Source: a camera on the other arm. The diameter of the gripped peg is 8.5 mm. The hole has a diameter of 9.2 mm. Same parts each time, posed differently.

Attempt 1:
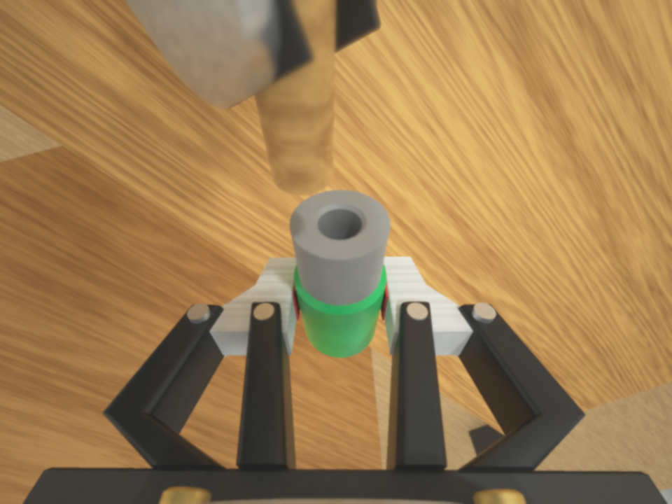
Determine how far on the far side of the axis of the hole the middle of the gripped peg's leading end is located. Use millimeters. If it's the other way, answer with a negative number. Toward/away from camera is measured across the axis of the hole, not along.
-6.9
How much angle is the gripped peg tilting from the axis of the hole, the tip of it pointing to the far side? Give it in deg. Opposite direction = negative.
6
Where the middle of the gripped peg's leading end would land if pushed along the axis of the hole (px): (311, 247)

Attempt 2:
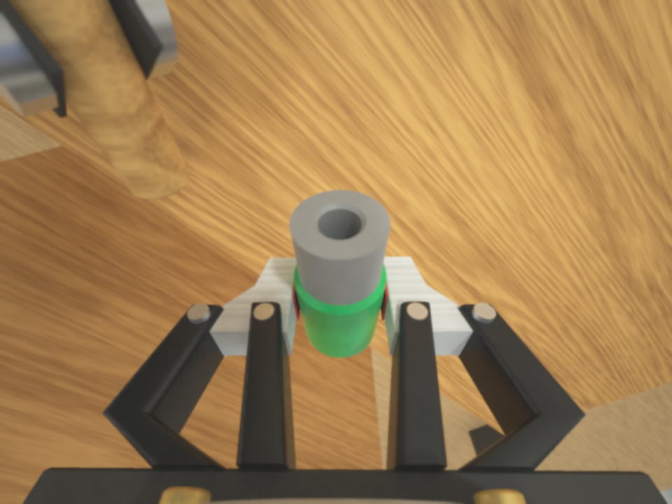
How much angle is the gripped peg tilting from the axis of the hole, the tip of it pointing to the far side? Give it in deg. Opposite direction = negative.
0
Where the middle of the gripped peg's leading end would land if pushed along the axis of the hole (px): (197, 241)

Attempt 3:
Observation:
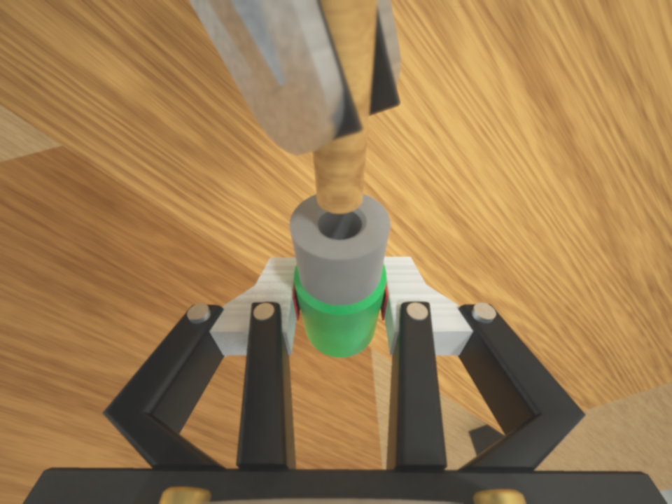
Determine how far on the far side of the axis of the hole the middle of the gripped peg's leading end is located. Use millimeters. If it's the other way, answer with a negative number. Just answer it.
0.0
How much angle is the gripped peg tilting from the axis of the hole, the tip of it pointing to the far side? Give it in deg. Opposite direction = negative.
0
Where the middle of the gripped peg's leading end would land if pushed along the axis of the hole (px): (339, 220)

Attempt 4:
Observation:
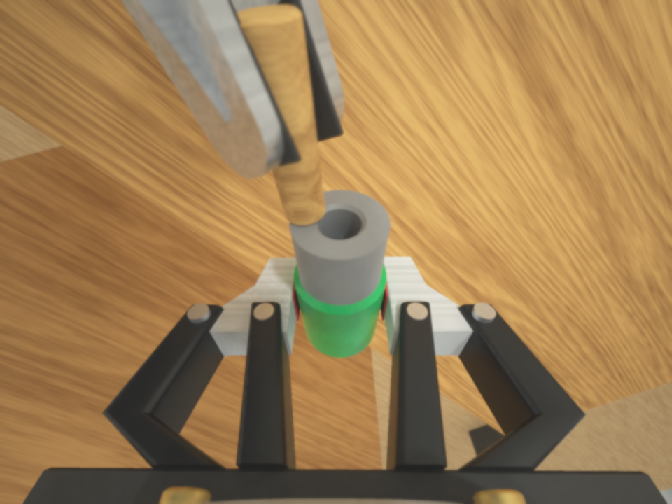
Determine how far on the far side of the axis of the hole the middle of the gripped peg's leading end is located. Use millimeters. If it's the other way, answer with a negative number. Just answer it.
2.8
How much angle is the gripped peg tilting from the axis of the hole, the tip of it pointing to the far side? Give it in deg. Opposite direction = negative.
1
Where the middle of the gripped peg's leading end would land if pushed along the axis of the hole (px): (305, 213)
